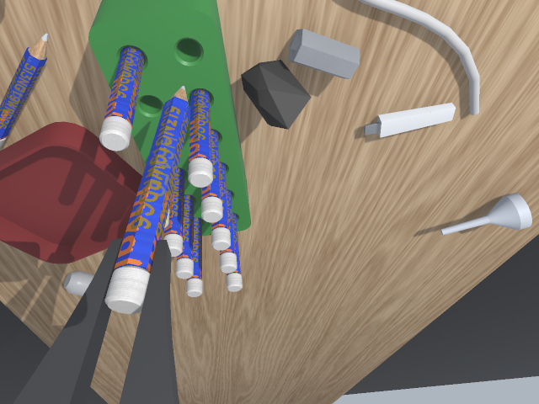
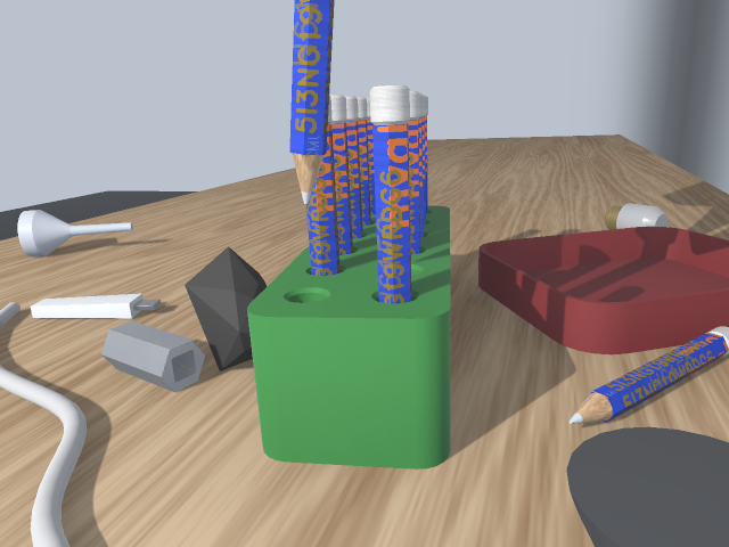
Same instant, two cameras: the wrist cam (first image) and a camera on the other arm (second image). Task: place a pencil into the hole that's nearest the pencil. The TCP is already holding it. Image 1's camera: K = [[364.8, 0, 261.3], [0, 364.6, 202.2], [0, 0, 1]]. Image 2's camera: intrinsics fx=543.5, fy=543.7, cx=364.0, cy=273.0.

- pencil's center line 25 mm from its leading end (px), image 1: (173, 124)
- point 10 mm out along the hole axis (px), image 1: (188, 63)
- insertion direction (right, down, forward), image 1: [-0.10, -0.77, 0.62]
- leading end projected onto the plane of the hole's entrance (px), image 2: (312, 294)
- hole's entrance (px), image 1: (188, 52)
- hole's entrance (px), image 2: (306, 294)
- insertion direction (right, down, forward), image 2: [0.04, 0.96, 0.29]
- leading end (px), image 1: (183, 86)
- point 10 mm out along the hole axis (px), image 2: (304, 262)
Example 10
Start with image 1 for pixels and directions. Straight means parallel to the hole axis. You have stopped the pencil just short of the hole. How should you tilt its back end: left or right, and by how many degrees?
Right, 6.9°
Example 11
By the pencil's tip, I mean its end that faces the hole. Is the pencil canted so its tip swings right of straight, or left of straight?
Right
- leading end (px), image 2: (306, 203)
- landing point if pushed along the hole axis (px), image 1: (185, 53)
